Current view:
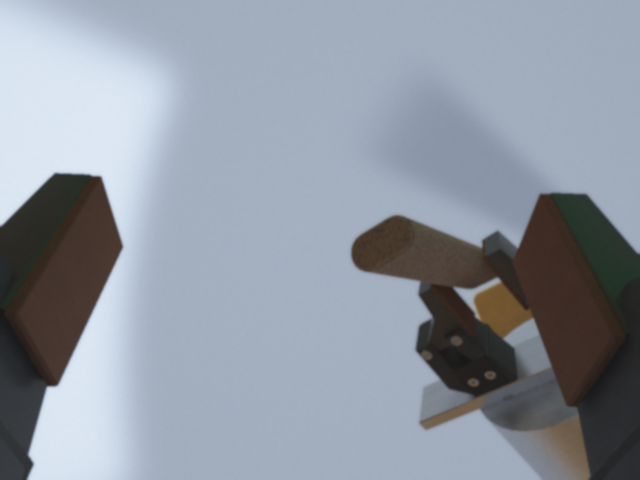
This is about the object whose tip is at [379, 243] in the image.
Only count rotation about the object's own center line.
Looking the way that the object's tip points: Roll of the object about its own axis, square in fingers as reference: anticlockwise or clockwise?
anticlockwise

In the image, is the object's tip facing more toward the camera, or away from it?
toward

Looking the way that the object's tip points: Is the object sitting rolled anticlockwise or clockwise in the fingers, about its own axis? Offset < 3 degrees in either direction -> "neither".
neither
